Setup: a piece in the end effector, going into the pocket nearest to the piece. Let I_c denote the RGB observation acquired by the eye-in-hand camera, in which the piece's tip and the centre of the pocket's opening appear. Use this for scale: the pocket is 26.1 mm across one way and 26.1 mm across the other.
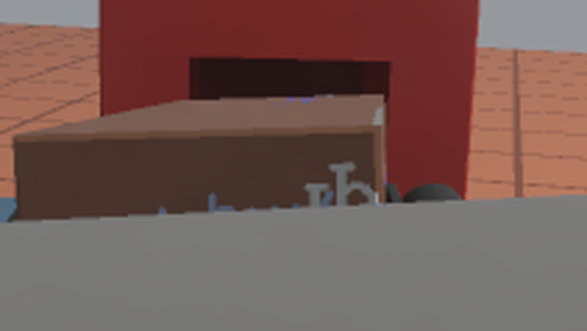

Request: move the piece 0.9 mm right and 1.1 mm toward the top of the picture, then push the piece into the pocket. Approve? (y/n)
No. Swing the piece's tail end 7 degrees right and 7 degrees toward the bottom of the picture, pivoting on its tip. Twist it 4 degrees clockwise, as seen from its tail end. Then make that move, and push it straight in.
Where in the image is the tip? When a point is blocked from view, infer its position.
(284, 199)
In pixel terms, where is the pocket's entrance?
(287, 157)
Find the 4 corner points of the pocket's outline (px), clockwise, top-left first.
(189, 56), (390, 61), (380, 253), (187, 249)
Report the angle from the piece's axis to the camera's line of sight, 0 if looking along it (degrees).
9
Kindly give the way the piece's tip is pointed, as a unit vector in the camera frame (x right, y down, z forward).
[0.12, -0.10, 0.99]
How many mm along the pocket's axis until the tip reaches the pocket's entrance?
Can't tell exactly from nearly end-on: roughly 6 to 22 mm. A side view would help.
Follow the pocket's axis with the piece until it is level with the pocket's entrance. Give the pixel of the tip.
(280, 165)
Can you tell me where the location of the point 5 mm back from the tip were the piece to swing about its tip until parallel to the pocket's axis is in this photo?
(285, 210)
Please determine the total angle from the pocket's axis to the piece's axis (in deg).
10
